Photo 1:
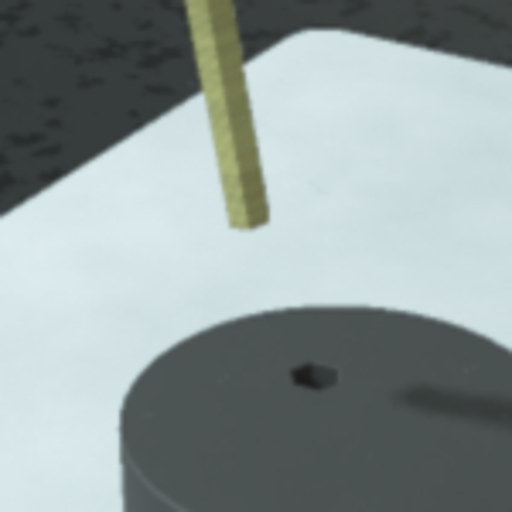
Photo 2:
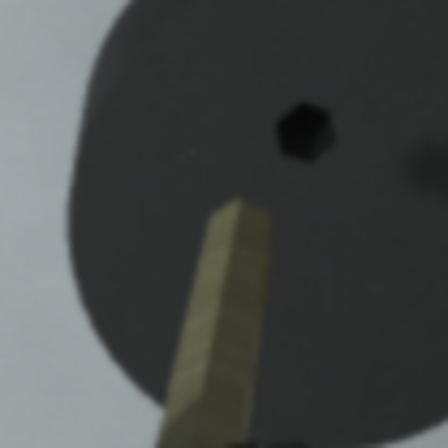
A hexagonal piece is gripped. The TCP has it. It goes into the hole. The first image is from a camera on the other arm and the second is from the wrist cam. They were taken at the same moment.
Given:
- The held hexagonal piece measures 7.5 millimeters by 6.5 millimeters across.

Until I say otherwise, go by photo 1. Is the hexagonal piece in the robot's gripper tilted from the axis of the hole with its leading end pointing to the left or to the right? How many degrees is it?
Right, 8°
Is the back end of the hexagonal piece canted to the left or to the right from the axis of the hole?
Left
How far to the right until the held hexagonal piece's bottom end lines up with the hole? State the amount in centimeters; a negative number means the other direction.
1.02
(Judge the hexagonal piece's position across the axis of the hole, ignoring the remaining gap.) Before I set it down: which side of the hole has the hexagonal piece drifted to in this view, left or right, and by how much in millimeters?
Left, 10.2 millimeters
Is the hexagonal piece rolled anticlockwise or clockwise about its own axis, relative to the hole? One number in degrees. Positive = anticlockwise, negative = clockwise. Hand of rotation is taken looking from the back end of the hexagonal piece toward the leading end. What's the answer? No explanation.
-6
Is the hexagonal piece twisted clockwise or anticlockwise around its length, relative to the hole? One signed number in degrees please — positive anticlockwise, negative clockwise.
-6
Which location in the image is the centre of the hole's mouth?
(315, 375)
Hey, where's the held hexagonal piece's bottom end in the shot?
(250, 220)
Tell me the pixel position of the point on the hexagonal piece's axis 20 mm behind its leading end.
(229, 108)
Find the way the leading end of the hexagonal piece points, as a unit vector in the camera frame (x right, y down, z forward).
[0.21, 0.88, 0.42]
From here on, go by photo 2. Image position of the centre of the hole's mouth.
(307, 132)
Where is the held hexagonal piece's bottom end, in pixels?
(242, 228)
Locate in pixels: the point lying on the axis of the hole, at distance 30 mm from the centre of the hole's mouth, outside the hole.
(337, 227)
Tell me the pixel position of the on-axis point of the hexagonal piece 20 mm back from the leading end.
(224, 323)
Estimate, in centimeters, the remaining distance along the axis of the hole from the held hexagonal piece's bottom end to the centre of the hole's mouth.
2.85 cm
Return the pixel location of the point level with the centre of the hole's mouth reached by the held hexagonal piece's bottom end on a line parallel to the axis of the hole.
(228, 137)
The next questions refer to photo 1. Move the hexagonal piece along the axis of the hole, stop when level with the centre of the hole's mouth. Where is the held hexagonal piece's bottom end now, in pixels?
(253, 373)
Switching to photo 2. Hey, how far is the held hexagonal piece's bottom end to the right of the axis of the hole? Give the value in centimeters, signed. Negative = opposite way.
-1.00
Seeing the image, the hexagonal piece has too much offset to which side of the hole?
The left
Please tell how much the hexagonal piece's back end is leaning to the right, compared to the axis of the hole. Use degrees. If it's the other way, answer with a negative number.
-8
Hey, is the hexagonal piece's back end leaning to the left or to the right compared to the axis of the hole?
Left
